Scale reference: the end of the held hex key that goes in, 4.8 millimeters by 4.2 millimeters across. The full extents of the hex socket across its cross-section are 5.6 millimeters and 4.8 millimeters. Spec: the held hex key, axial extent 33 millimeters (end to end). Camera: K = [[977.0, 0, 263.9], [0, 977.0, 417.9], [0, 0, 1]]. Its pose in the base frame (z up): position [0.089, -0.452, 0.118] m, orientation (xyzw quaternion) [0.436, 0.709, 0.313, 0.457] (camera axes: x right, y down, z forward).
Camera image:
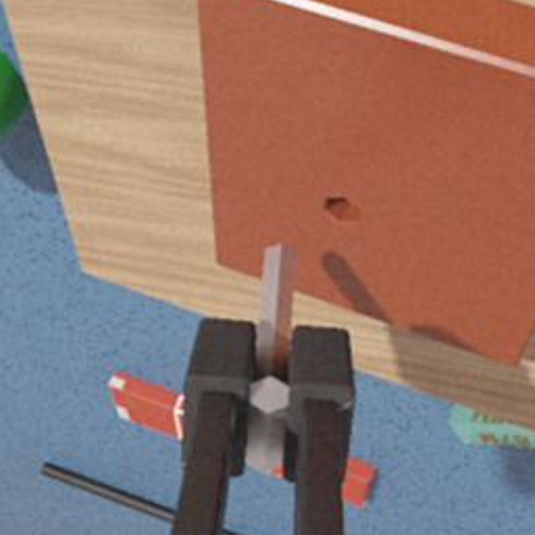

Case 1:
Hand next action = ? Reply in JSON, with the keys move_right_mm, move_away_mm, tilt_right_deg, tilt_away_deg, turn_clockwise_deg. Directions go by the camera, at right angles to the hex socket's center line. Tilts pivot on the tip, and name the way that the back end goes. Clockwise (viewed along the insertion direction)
{"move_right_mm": 5.1, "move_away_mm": -1.2, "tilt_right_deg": -16, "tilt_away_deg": 13, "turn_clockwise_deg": 0}

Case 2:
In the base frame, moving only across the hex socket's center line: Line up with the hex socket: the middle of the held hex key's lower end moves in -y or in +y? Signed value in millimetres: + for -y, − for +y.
-5.1

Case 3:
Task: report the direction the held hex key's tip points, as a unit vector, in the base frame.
[0.21, -0.27, -0.94]

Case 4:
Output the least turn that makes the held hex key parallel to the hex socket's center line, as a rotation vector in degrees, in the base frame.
[16, 13, 0]

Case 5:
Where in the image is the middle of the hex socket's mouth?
(341, 211)

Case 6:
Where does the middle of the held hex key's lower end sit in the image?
(280, 254)

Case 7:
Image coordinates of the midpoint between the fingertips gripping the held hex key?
(271, 367)

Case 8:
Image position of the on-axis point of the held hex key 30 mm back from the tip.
(265, 442)

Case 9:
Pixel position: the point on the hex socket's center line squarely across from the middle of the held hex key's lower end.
(316, 266)

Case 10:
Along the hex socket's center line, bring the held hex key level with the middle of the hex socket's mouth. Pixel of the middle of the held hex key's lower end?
(306, 200)

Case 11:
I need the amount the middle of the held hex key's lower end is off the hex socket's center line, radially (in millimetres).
5.2 mm
